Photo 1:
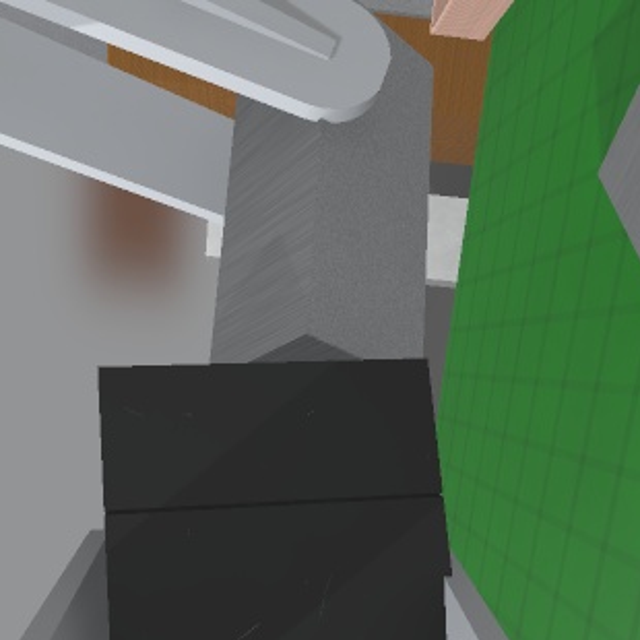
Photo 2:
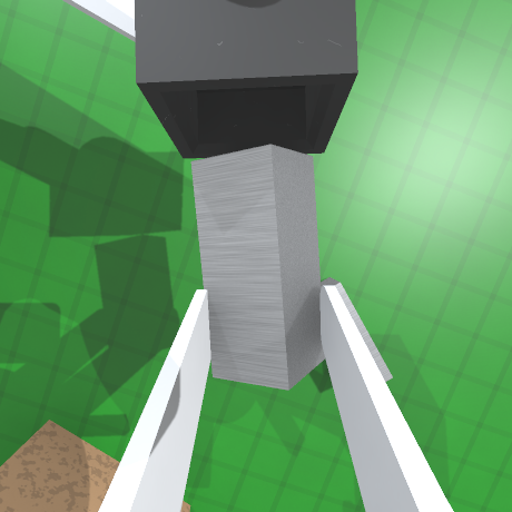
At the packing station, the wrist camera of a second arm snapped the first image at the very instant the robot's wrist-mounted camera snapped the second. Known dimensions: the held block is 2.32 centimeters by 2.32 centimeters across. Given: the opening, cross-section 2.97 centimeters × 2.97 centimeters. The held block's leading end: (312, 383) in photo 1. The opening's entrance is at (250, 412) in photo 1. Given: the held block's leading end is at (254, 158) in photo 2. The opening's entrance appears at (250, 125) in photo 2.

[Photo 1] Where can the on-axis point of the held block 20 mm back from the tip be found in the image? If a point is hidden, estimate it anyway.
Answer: (320, 265)
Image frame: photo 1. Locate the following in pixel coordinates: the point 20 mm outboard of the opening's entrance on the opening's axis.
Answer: (240, 286)
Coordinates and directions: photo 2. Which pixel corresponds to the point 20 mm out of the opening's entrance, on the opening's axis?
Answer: (253, 210)
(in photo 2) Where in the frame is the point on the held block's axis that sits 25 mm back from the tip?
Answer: (261, 254)
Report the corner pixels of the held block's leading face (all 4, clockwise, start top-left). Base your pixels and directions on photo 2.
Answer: (190, 161), (270, 143), (313, 155), (241, 169)
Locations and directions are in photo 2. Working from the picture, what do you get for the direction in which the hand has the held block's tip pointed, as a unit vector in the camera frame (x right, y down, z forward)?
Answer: [-0.08, -0.99, -0.13]
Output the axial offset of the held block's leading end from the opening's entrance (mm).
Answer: 4
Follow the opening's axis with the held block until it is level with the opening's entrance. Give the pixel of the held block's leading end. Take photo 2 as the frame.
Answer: (253, 142)
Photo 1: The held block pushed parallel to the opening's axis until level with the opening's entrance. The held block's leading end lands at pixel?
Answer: (315, 410)
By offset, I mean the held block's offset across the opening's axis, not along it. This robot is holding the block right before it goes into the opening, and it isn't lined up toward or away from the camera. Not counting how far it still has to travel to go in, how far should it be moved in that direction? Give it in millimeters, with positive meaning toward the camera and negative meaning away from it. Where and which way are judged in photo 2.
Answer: +10 mm
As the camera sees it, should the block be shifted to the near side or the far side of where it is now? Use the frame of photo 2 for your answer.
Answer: the near side
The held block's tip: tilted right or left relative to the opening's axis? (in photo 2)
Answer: Left
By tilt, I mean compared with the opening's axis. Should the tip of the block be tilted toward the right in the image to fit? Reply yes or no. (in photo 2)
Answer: yes
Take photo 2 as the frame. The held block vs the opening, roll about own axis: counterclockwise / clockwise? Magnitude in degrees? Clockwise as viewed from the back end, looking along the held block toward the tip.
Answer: 31° counterclockwise
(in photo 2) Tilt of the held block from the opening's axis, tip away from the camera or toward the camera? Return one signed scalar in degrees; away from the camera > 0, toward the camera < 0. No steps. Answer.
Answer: -9
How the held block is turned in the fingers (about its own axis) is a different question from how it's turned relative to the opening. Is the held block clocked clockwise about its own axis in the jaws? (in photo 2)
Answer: No
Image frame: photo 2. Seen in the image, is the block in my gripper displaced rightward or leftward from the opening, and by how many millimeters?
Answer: Rightward, 1 mm
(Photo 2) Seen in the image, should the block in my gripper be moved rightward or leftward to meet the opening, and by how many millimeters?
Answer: Leftward, 1 mm
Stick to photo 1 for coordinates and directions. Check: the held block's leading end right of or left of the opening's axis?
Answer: Right
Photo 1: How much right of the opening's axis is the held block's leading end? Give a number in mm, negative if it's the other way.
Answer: 10
